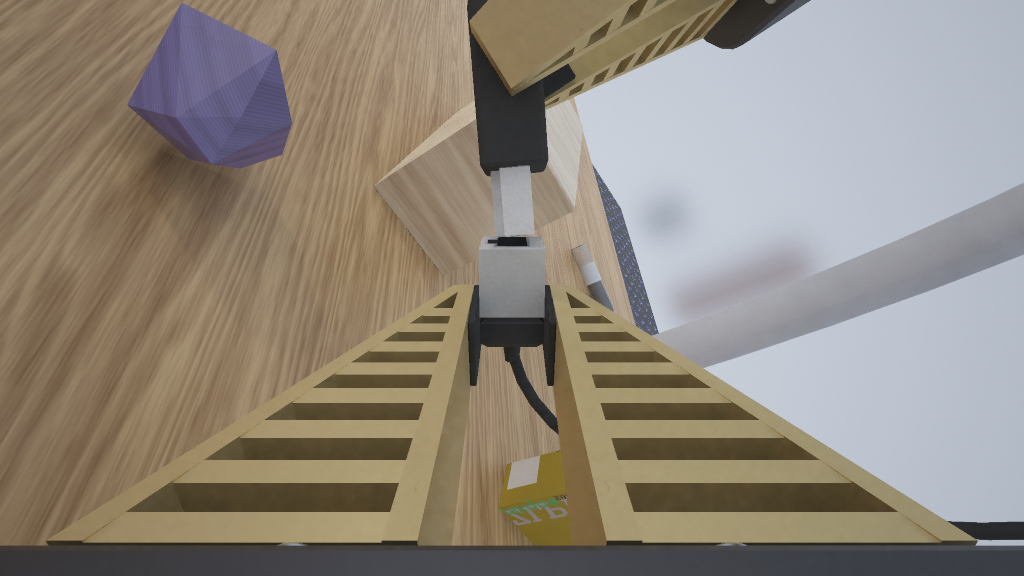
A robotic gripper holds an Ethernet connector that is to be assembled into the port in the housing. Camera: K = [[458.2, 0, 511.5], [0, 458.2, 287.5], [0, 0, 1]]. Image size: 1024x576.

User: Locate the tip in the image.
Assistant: [519, 235]
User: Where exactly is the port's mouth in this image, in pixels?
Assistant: [512, 241]
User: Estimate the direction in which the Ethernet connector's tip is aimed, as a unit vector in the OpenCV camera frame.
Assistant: [0.08, 0.99, 0.11]
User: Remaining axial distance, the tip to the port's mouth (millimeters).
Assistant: 1.4 mm
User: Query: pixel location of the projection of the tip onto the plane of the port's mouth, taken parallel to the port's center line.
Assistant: [519, 241]
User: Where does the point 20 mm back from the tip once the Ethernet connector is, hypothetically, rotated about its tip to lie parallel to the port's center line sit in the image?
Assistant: [520, 145]
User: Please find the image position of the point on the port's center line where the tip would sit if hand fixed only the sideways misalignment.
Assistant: [512, 235]
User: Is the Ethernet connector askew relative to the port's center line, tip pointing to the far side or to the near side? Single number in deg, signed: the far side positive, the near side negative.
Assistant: -10
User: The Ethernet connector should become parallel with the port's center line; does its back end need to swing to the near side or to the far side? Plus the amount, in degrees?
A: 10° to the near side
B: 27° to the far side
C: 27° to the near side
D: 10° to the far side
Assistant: A
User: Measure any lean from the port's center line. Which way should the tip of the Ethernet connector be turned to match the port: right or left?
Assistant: Left
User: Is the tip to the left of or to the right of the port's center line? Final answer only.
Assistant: Right
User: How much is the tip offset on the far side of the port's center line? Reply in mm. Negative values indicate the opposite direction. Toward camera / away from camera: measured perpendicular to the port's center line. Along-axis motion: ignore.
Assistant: 0.2
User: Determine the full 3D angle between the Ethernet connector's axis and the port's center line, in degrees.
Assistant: 11
